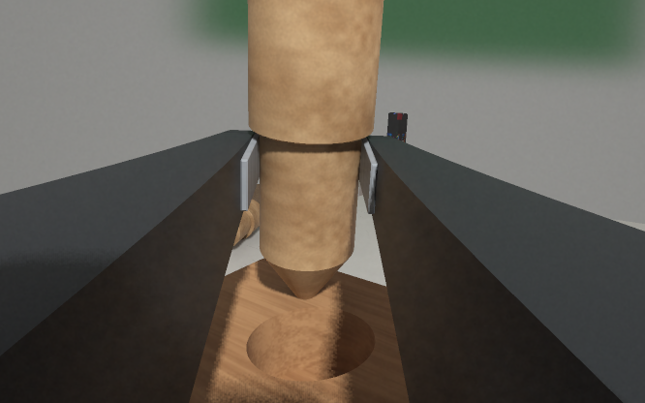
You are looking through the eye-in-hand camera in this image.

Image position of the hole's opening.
(311, 339)
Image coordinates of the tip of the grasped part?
(305, 293)
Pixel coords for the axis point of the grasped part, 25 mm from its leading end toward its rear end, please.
(308, 213)
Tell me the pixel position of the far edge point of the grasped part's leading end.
(305, 286)
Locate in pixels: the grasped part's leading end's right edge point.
(315, 292)
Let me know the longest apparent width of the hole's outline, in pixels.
129 px
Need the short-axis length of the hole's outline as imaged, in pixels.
73 px
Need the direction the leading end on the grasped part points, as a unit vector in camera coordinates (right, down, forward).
[-0.07, 0.95, 0.31]
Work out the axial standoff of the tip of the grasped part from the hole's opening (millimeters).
0.6 mm
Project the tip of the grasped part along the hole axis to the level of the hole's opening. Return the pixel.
(305, 294)
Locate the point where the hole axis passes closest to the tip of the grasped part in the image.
(311, 337)
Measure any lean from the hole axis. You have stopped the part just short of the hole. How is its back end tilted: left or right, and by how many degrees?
Right, 3°
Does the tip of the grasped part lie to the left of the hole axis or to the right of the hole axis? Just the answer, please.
left
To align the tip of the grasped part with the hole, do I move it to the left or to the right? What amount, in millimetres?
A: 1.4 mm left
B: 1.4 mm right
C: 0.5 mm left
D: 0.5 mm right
B
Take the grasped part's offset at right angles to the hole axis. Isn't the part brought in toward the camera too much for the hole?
No
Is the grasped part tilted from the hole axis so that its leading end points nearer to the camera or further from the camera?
further
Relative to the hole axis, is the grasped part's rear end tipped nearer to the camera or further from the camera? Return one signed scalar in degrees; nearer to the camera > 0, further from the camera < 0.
8
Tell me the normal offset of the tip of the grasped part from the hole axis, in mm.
22.4 mm
